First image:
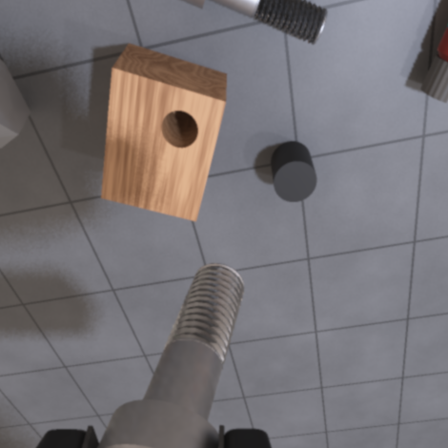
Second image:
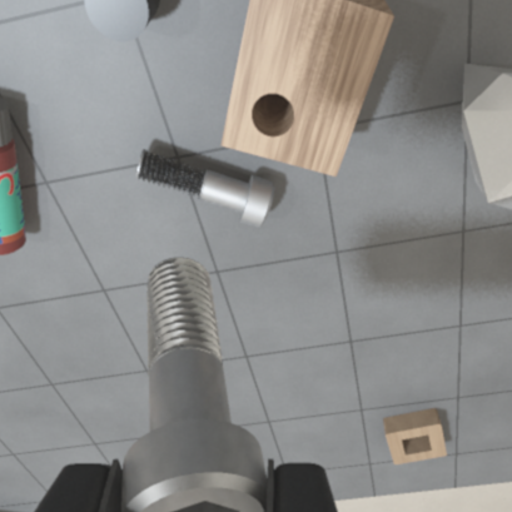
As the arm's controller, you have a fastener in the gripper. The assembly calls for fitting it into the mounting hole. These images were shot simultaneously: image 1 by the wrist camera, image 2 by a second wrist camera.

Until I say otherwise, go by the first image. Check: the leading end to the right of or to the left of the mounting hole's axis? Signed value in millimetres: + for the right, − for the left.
16.4
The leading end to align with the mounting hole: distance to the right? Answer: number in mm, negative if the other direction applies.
-16.4
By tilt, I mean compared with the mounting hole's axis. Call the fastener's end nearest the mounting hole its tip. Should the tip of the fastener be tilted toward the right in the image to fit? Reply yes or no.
no
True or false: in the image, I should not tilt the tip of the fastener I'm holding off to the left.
False
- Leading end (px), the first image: x=219, y=283
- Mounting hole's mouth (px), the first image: x=179, y=129
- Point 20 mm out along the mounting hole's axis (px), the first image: x=174, y=152
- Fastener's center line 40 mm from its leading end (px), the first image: x=169, y=427
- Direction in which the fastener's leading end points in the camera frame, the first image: [0.18, -0.68, 0.71]
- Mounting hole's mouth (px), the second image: x=272, y=115
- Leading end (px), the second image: x=179, y=281
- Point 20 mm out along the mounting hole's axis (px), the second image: x=271, y=142
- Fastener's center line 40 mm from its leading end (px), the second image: x=193, y=453
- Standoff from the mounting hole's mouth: 88.5 mm
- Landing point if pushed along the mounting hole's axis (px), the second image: x=219, y=109
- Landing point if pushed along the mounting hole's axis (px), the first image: x=225, y=134
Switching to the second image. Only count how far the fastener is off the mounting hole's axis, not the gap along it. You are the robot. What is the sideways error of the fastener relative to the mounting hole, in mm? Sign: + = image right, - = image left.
-16.4 mm
